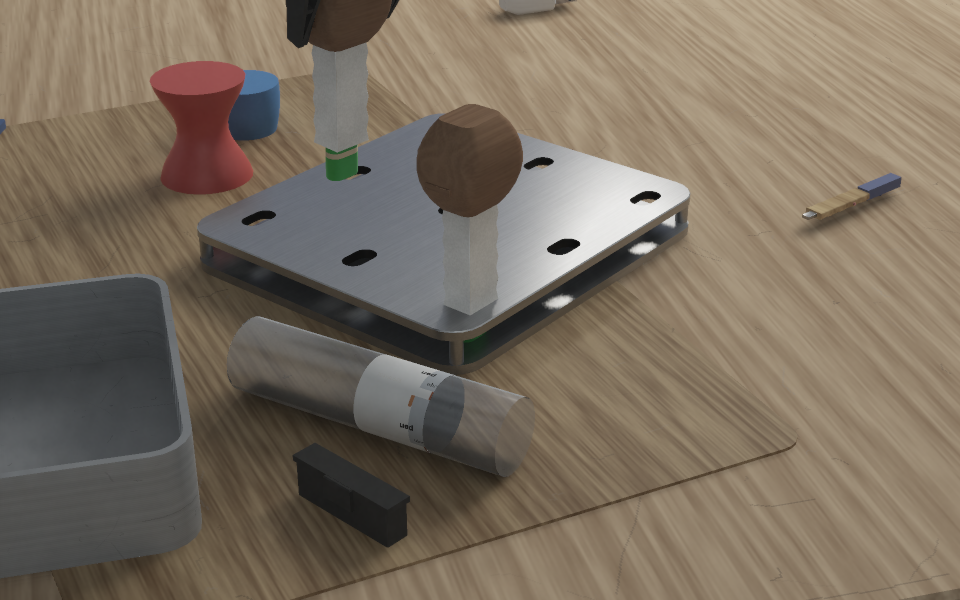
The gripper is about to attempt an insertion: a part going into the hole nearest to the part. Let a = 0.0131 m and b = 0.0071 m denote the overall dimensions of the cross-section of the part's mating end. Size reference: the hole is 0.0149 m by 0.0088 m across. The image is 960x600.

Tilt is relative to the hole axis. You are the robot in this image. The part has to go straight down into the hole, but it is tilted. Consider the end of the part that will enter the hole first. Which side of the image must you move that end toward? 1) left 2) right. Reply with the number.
2
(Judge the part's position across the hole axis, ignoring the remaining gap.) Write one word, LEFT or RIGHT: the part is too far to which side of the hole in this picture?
LEFT
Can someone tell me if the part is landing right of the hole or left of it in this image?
It's landing left of it.
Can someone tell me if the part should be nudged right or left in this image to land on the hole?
It should be nudged right.
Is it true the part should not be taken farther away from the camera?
Yes
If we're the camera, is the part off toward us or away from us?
away from us
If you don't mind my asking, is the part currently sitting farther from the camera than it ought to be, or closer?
farther
